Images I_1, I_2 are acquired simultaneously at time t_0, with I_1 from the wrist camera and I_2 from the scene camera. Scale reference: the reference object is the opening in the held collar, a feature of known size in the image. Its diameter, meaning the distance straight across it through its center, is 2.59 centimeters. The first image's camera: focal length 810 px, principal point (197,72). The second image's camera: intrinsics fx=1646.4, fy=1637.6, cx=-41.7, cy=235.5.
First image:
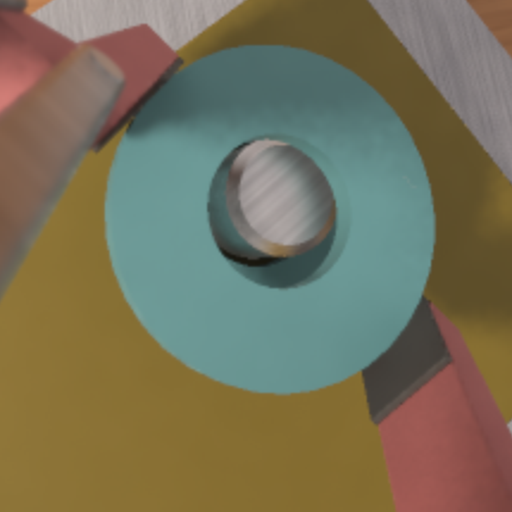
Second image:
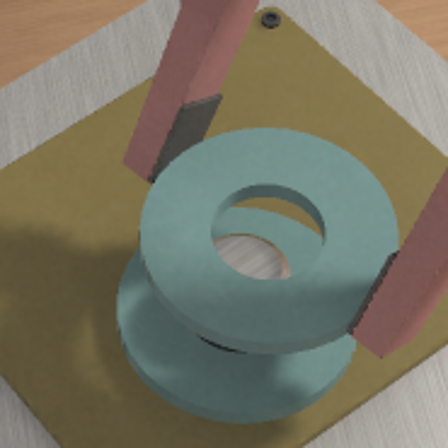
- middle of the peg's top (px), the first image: (286,194)
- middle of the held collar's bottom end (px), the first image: (269,212)
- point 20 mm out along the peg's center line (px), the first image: (331,183)
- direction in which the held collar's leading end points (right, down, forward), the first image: [-0.27, 0.25, 0.93]
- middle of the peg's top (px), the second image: (242,268)
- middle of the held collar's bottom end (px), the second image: (266,243)
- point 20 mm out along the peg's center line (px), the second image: (247,220)
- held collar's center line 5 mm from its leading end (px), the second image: (267,232)
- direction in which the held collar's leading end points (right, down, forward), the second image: [0.10, 0.53, 0.84]
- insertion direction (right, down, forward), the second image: [0.08, 0.55, 0.83]
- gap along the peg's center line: 4.9 mm
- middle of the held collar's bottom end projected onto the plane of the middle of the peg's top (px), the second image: (264,255)
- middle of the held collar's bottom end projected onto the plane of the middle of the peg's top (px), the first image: (260,214)
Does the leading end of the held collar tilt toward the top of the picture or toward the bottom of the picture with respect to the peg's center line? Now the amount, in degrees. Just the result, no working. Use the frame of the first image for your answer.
down, 1°
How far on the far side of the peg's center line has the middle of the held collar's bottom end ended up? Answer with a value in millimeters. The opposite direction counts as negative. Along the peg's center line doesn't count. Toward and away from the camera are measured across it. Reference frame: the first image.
-6.0
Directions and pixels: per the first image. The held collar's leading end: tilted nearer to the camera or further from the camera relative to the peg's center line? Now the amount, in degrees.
nearer, 1°
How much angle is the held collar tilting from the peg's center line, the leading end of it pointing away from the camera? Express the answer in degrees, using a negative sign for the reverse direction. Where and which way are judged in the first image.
-1
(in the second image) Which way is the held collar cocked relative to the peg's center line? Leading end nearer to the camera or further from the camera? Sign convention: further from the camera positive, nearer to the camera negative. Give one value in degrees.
2
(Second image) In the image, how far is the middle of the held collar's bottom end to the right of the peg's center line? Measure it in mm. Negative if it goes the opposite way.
4.8
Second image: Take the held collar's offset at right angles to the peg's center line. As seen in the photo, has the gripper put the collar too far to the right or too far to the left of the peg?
It has put it too far to the right.
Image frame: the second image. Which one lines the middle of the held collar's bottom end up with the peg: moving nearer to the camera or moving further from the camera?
nearer
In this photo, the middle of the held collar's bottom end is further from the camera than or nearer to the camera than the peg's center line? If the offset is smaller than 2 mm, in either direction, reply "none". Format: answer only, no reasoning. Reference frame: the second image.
further
